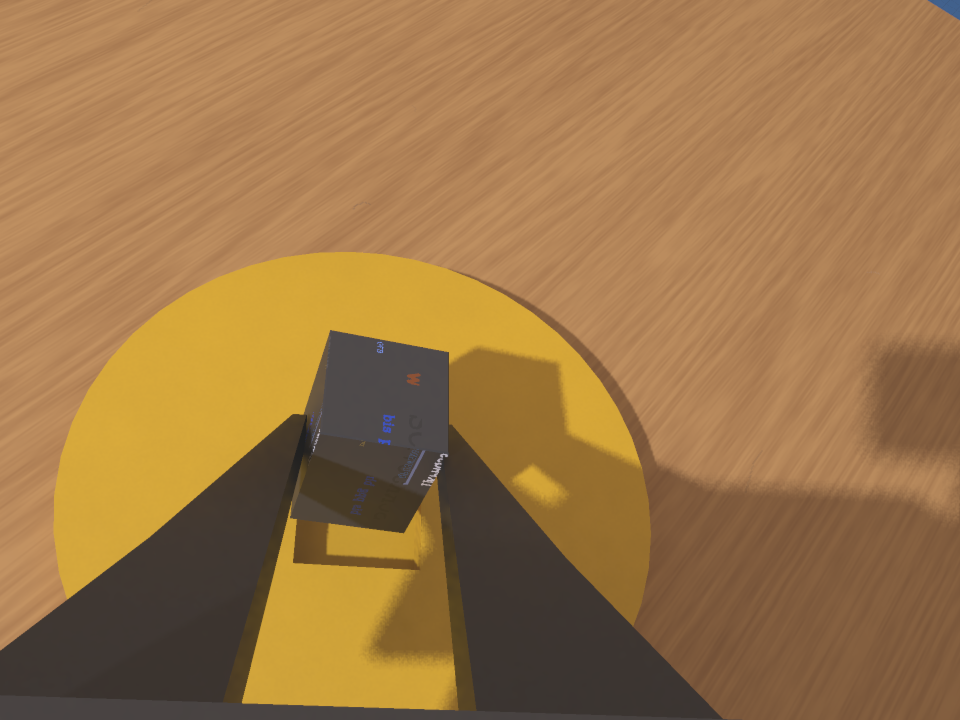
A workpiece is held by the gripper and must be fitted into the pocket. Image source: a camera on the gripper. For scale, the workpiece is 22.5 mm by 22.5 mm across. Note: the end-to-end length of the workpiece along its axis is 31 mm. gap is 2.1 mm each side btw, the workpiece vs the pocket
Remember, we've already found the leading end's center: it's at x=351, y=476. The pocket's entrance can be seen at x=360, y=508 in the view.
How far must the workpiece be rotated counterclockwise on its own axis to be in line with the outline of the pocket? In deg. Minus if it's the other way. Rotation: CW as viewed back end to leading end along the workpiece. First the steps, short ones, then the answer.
Across its leading end, its midline runs from x=295, y=468 to x=405, y=484
Matched to the pocket, that would run from x=295, y=469 to x=405, y=483
So it's rolled about 1° clockwise
So: 1

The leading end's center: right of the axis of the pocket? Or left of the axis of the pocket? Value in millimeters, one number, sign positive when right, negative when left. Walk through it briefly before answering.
Leading end at x=351, y=476, pocket at x=360, y=508
Gap along the axis ≈ 15.5 mm
Pushed straight in, it lands at x=343, y=508
Its miss has a component of 16.0 px left
Scale that way ≈ 4.64 px/mm
Offset = 16.0 / 4.64 = 3.4 mm
So: -3.4

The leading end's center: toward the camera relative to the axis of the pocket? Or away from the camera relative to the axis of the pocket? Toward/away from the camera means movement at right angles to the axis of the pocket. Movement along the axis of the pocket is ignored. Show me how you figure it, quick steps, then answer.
Leading end at x=351, y=476, pocket at x=360, y=508
Gap along the axis ≈ 15.5 mm
Pushed straight in, it lands at x=343, y=508
Its miss has a component of 4.0 px toward the camera
Scale that way ≈ 4.27 px/mm
Offset = 4.0 / 4.27 = 0.9 mm
So: Toward

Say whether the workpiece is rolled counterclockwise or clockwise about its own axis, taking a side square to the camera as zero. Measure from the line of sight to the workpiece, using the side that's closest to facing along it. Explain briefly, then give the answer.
Across its leading end, its midline runs from x=295, y=468 to x=405, y=484
Square to the camera, that would run from x=299, y=455 to x=402, y=497
So it's rolled about 16° counterclockwise
So: Counterclockwise

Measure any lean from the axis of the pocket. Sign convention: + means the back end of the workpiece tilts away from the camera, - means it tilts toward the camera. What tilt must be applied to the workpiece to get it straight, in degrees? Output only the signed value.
-5

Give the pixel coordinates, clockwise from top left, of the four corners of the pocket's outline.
x=303, y=448, x=421, y=458, x=420, y=570, x=292, y=563

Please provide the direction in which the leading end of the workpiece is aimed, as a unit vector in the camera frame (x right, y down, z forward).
[-0.31, 0.59, 0.75]

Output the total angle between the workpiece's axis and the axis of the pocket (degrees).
7°
